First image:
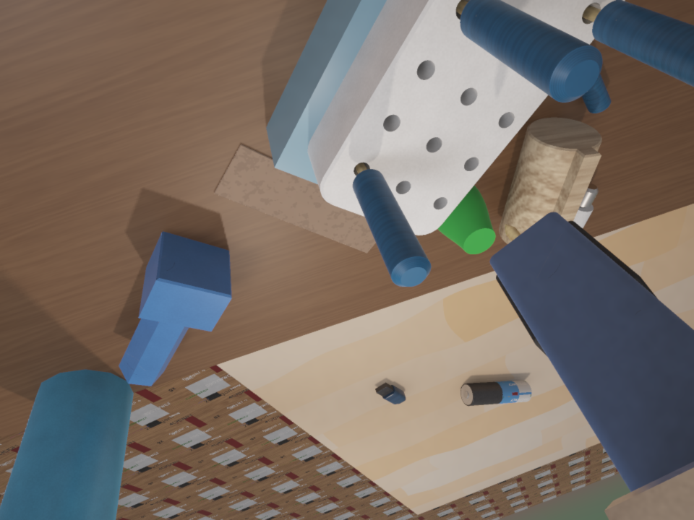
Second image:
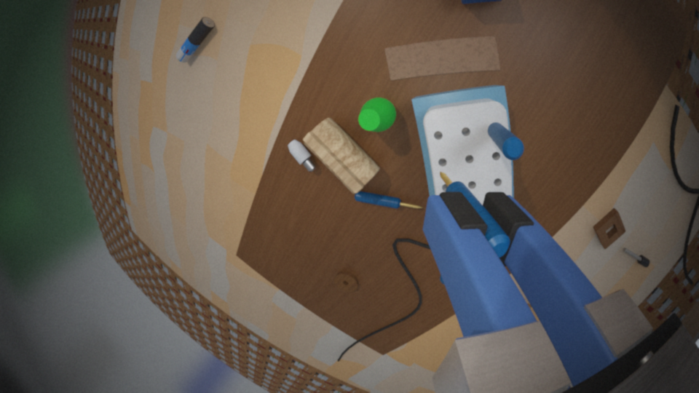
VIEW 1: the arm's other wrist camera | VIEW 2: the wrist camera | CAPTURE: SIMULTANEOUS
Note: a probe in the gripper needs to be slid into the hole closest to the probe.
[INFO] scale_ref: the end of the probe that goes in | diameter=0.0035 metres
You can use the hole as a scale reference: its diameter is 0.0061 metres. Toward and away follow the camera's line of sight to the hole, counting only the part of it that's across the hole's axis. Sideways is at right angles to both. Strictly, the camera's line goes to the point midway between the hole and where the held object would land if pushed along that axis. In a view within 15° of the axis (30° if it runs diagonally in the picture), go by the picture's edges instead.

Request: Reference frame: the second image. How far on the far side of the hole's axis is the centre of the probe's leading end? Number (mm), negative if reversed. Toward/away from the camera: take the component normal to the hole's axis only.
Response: -4.3
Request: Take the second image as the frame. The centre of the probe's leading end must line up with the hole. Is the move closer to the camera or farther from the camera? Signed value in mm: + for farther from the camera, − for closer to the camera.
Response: 4.3
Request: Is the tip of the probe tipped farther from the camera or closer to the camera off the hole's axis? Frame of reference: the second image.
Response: closer
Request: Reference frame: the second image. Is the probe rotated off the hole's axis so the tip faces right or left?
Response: left
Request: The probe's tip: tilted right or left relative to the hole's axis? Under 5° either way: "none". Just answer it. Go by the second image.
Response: left
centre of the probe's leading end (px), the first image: [505, 224]
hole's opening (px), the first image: [471, 164]
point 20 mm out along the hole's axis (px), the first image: [496, 193]
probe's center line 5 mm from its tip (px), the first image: [510, 230]
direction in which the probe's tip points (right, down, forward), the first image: [0.00, -0.46, 0.89]
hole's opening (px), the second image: [442, 162]
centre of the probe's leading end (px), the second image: [440, 171]
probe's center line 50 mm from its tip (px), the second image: [476, 218]
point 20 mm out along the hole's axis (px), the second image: [442, 172]
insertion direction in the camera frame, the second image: [0.34, -0.42, 0.84]
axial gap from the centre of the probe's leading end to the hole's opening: 32.0 mm
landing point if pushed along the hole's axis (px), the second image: [440, 156]
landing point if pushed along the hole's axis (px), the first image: [465, 174]
